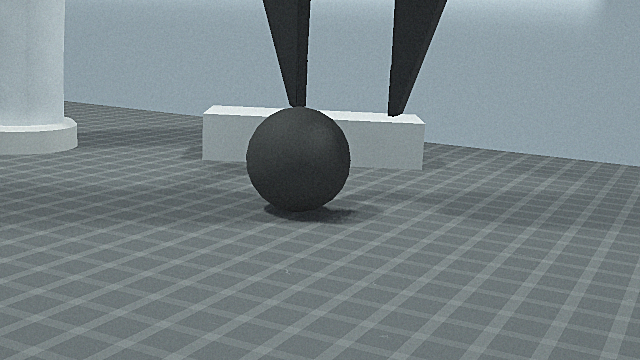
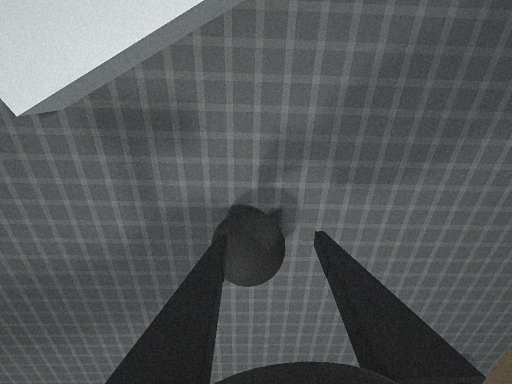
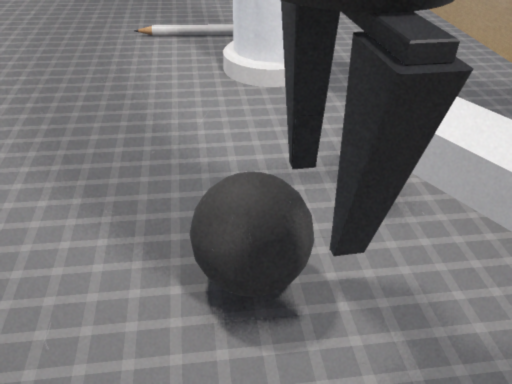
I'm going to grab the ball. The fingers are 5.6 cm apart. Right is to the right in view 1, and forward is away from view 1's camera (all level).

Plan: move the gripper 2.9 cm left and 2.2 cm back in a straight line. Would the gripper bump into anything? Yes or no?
No
